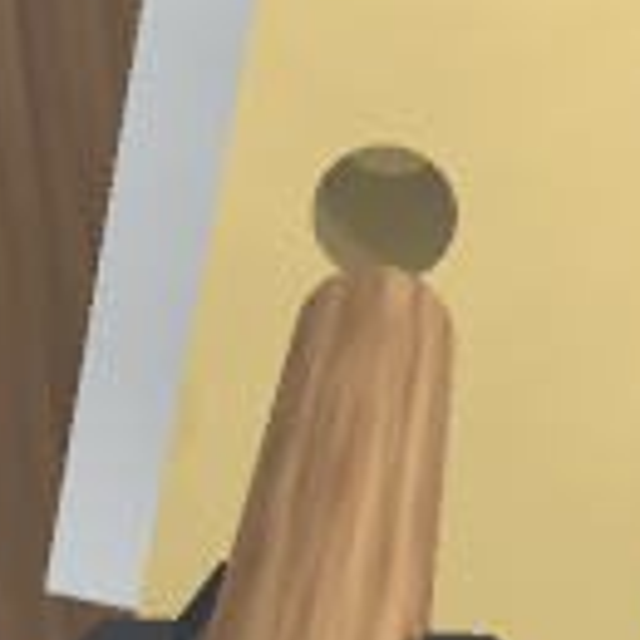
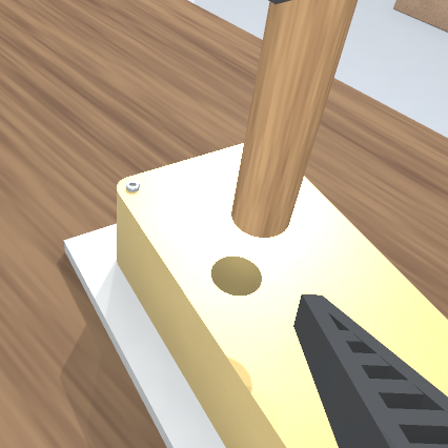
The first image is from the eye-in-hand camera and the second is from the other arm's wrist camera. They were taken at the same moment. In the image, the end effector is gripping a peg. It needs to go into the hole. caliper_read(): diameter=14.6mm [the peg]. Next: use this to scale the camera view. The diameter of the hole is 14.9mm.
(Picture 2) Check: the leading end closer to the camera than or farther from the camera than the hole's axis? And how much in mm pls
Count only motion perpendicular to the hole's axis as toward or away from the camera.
Closer, 1.5 mm
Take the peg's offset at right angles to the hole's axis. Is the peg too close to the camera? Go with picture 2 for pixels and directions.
Yes.
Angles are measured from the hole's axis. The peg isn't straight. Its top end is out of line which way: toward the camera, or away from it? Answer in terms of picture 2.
toward
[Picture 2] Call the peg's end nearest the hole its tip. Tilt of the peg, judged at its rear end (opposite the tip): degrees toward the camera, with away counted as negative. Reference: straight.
2°
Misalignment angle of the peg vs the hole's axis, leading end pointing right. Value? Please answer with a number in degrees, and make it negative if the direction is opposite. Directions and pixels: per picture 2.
1
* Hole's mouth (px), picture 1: [384, 215]
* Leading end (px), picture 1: [374, 341]
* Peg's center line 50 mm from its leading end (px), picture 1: [319, 636]
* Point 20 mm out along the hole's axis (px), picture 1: [378, 289]
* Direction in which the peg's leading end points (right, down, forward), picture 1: [0.07, -0.49, 0.87]
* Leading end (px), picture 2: [260, 216]
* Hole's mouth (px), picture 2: [236, 275]
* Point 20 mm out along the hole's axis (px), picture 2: [249, 227]
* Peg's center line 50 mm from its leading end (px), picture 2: [307, 24]
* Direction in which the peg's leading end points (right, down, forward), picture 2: [0.00, 0.63, 0.78]
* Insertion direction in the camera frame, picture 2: [-0.03, 0.65, 0.76]
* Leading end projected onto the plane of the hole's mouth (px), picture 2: [242, 281]
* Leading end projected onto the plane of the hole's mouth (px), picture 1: [382, 239]
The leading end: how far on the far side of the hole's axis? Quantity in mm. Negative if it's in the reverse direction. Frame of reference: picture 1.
2.5
